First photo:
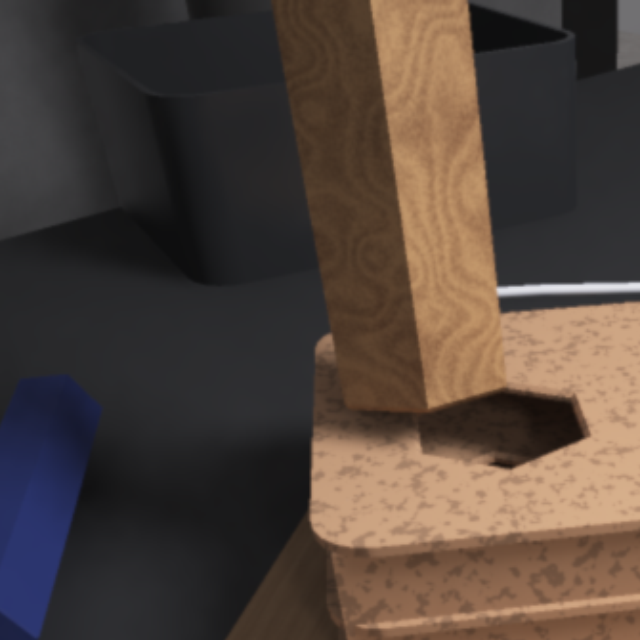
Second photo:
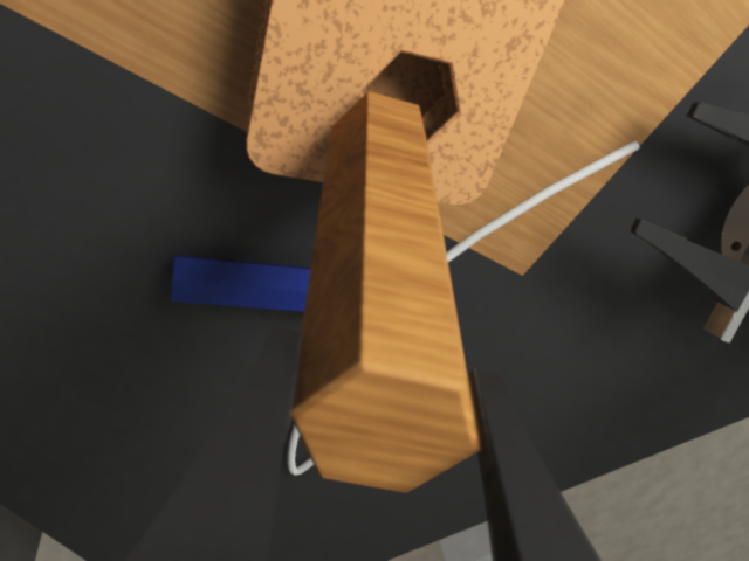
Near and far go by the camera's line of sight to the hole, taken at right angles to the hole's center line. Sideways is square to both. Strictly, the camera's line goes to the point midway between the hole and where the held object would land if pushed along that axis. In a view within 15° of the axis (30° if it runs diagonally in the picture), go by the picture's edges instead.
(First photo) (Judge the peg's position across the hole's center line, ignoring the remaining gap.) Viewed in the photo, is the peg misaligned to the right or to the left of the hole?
Left

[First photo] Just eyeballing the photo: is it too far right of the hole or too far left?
It's too far left.

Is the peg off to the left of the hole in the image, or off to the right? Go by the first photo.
It's off to the left.

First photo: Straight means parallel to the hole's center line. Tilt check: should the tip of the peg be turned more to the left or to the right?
left

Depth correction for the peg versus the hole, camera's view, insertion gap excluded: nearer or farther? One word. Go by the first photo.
nearer

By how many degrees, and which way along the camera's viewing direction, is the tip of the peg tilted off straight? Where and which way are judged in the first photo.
10.3° toward the camera

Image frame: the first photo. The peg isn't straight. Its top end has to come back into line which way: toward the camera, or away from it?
toward

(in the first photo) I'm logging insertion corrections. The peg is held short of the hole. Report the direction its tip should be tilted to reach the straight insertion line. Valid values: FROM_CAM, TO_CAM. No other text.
FROM_CAM
